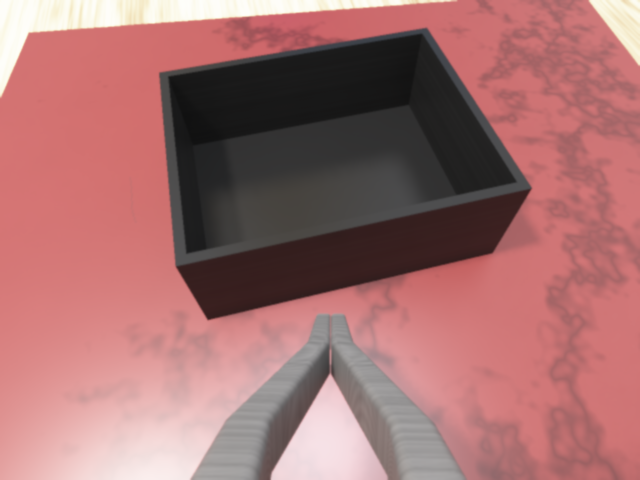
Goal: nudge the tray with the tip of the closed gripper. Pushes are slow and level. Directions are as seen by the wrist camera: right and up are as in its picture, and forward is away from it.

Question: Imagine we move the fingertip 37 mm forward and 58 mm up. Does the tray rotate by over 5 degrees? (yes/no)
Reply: no

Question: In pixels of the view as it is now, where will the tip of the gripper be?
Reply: [327, 172]

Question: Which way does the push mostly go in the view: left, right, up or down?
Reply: up

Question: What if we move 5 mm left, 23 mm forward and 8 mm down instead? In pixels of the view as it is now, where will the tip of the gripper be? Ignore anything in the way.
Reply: [315, 339]
